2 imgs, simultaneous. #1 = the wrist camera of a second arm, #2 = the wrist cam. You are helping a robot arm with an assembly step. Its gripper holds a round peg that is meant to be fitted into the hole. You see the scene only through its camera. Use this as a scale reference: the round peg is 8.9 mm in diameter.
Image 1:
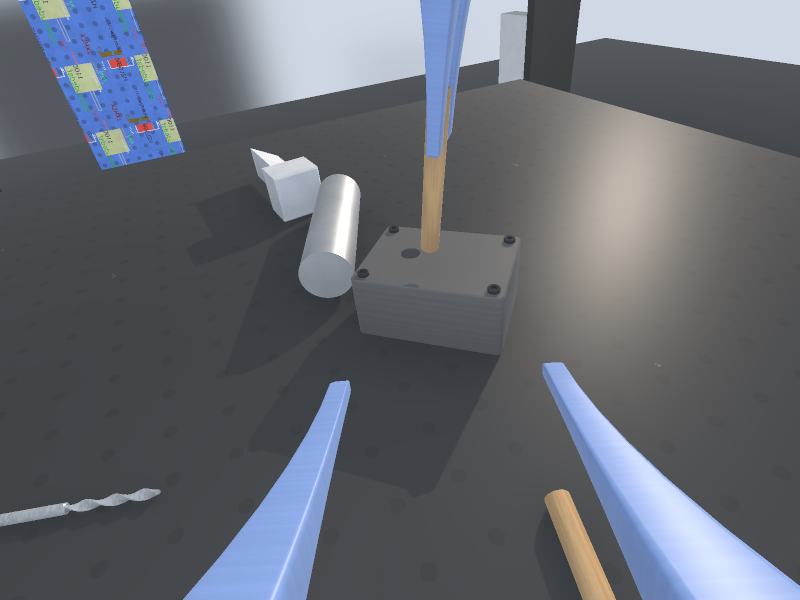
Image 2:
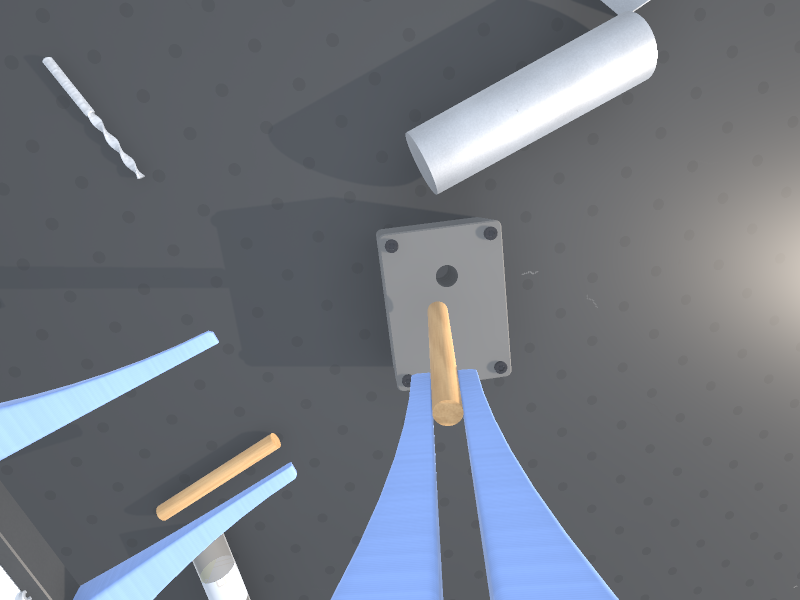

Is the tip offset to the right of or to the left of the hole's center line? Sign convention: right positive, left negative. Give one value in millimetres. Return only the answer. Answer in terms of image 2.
-6

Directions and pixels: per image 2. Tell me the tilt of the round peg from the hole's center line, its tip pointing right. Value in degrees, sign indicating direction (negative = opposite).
7

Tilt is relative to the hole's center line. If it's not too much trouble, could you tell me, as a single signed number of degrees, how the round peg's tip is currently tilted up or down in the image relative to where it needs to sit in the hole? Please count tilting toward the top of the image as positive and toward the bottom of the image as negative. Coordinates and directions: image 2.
+9°

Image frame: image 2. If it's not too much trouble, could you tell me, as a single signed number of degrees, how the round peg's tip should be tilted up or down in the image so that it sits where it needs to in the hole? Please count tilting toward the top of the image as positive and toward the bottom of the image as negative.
-9°

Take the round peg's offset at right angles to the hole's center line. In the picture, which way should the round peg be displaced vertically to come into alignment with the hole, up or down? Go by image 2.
Up

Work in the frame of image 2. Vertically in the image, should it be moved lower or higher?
Higher
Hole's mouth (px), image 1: (410, 253)
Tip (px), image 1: (429, 246)
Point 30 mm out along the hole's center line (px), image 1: (405, 199)
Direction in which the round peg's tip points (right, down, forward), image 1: [0.00, 0.68, 0.73]
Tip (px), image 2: (437, 310)
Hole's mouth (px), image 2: (446, 276)
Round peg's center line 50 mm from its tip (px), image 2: (443, 367)
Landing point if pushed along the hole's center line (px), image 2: (434, 305)
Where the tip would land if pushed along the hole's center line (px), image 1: (430, 263)

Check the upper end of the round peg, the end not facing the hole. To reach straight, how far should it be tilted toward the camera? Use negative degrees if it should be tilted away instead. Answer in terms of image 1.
-10°

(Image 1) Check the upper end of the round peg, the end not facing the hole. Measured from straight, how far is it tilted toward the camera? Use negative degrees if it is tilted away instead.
10°
